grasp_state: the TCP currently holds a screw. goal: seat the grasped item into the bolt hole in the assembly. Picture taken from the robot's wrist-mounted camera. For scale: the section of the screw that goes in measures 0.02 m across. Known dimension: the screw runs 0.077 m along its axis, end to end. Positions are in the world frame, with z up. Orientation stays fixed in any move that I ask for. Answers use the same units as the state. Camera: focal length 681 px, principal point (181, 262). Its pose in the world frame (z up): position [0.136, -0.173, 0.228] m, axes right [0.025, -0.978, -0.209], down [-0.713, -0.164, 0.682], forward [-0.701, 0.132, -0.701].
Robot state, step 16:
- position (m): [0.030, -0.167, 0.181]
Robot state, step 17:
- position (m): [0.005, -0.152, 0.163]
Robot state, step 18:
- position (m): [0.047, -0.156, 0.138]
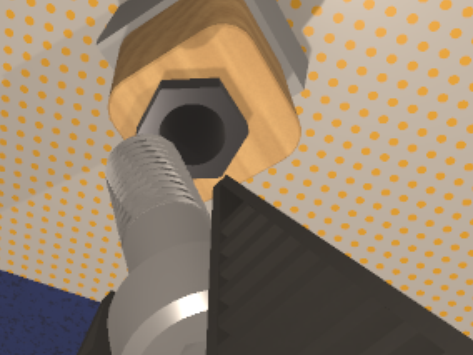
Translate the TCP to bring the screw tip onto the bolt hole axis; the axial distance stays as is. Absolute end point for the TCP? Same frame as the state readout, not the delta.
[0.036, -0.169, 0.137]
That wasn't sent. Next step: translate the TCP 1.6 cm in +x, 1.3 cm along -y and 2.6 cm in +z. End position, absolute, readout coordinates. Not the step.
[0.063, -0.169, 0.164]
